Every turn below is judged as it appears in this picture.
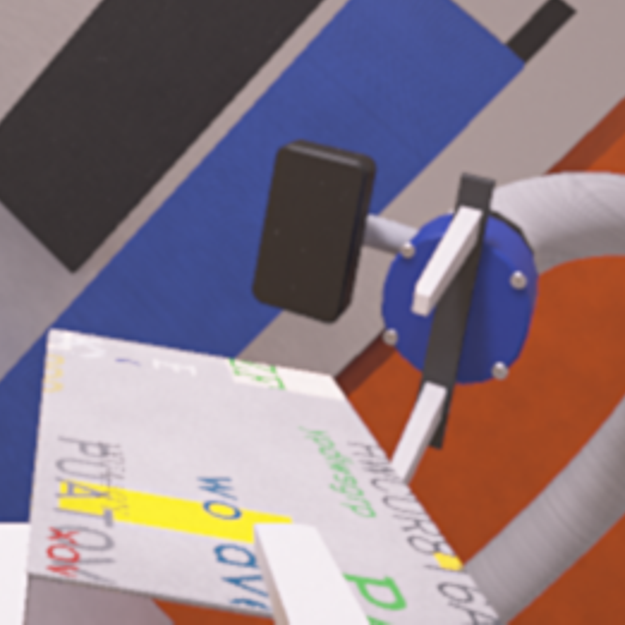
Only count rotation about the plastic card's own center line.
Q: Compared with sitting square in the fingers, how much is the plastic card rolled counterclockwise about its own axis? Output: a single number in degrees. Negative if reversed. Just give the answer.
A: -10

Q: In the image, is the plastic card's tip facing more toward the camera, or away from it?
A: away
